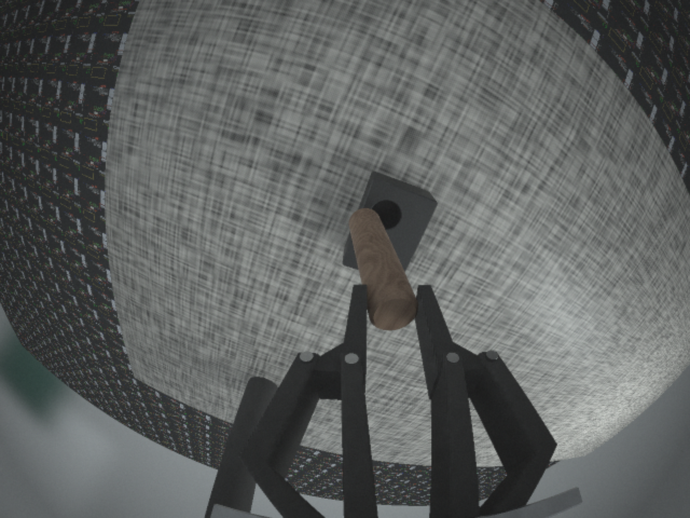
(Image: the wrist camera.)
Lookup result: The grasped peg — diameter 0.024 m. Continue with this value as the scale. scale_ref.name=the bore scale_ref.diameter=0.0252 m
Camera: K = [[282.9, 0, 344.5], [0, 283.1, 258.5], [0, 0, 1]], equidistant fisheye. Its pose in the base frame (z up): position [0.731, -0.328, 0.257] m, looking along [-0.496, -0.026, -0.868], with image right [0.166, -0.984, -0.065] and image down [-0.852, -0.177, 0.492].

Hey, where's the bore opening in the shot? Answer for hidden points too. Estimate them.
x=385, y=215
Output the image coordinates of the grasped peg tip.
x=364, y=221
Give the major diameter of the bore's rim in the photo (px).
31 px
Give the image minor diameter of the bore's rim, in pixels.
29 px
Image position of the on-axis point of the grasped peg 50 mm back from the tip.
x=375, y=255
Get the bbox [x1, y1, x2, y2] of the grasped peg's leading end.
[351, 209, 376, 233]
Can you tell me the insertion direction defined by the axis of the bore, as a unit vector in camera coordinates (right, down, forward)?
[0.07, -0.49, 0.87]
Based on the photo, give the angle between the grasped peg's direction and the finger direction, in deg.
9 deg
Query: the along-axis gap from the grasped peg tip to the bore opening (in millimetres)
12.5 mm
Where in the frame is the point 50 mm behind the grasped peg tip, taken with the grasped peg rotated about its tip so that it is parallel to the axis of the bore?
x=363, y=252
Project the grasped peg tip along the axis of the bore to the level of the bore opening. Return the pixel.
x=364, y=216
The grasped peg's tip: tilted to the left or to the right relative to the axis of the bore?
left
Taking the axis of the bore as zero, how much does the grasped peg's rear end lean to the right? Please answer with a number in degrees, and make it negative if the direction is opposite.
+8
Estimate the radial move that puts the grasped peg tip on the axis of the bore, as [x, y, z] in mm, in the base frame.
[4.1, -16.9, 0.0]
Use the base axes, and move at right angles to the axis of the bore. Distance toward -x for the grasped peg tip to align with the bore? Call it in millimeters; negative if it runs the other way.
-4.1
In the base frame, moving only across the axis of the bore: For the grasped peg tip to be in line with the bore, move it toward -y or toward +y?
-y
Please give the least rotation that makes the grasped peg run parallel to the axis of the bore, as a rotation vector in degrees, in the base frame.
[-9, 1, 0]
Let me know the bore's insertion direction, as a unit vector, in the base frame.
[0.00, 0.00, -1.00]
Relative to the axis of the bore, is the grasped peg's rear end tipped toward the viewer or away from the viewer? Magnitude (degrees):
away, 3 deg
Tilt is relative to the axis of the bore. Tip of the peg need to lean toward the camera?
No
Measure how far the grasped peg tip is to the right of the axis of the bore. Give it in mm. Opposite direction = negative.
-17.4
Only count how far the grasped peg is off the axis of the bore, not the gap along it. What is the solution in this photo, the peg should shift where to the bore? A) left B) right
B
